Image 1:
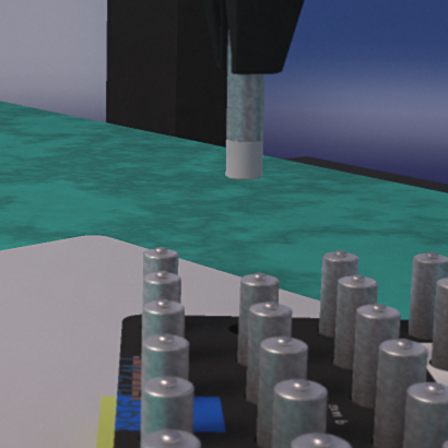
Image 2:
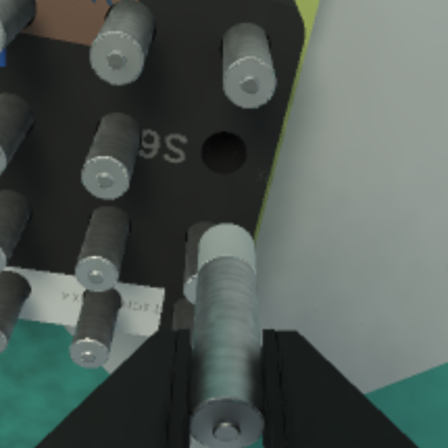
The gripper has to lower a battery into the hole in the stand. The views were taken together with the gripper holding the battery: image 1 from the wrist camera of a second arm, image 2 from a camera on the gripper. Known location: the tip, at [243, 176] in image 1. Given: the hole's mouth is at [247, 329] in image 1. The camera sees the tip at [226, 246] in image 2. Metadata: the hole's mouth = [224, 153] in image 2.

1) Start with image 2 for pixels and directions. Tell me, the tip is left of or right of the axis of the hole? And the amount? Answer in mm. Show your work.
Tip at [226, 246], hole at [224, 153]
Gap along the axis ≈ 46.7 mm
Pushed straight in, it lands at [224, 142]
Its miss has a component of 0.8 px right
Scale that way ≈ 3.97 px/mm
Offset = 0.8 / 3.97 = 0.2 mm
Final answer: right, 0.2 mm

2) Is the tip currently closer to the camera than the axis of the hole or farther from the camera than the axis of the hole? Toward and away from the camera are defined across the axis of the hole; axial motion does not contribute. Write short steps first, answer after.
Image 2: tip at [226, 246], hole at [224, 153]
Image 1: tip at [243, 176], hole at [247, 329]
Let g be the gap along the axis, d the offset away from image 2's camera, and s the offset to the right in image 2
s ≈ 0.2 mm
In image 2 it looks 17.5 mm out along the axis: 0.43 g + 0.9 d = 17.5
In image 1 it looks 44.1 mm out along the axis: 0.95 g + 0.1 d + 0.3 s = 44.1
Solving: g = 46.7 mm, d = -2.8 mm
Final answer: closer

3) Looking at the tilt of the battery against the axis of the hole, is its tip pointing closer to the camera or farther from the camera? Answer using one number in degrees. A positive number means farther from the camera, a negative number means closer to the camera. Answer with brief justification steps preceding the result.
If it were straight, the battery would be seen about 34° from end-on
It's seen about 33° from end-on
Its back end leans 34 - 33 = 1° closer to the camera, so its tip points farther from the camera
Final answer: 1

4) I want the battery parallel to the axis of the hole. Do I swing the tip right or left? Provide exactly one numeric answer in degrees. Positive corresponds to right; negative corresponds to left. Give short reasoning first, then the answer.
Tip at [226, 246]
30 mm back along its center line: [226, 354]
If it were straight, that would be at [228, 356]
The difference has a component of 2.0 px left
At about 6.63 px/mm, that's 2.0 / 6.63 = 0.3 mm
Its back end leans asin(0.3 / 30) = 1° that way, so its tip points right
Final answer: -1

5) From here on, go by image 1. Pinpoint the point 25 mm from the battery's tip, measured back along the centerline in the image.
[245, 91]

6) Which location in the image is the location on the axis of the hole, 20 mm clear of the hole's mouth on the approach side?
[250, 265]

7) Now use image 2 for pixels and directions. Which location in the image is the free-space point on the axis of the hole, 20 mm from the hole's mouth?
[224, 191]

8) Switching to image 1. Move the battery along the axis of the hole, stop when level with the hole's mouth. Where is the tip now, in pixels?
[238, 329]

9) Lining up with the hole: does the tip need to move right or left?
right

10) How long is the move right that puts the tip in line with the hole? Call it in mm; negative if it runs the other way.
2.7

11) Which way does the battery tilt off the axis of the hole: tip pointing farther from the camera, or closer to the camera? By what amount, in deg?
farther, 1°

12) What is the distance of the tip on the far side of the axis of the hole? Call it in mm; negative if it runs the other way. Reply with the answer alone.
-0.7
